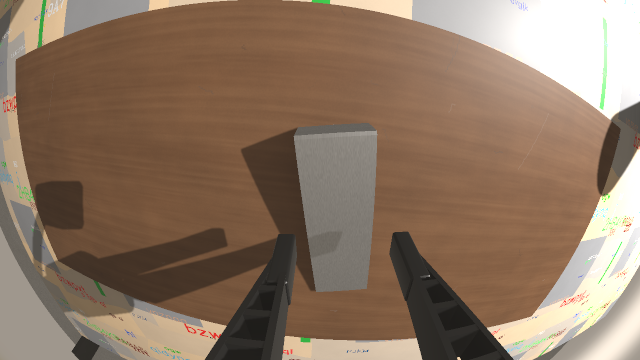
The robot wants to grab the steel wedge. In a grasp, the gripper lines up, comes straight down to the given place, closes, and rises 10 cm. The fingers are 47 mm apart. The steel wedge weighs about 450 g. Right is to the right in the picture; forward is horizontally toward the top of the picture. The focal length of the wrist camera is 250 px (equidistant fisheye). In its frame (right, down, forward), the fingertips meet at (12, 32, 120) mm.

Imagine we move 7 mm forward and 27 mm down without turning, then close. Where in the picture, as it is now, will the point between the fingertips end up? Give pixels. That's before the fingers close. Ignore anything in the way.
(341, 206)

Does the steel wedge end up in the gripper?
Yes

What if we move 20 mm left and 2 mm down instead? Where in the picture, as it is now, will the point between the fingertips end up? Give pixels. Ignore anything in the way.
(302, 242)

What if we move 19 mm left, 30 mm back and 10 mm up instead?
(306, 300)

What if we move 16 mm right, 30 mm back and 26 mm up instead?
(376, 322)
